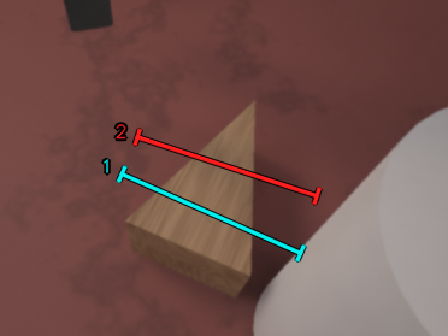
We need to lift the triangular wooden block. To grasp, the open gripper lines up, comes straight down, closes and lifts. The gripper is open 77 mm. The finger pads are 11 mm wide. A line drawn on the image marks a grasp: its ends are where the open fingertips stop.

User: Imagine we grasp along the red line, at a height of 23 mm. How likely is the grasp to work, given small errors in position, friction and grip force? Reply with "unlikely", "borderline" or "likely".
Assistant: likely
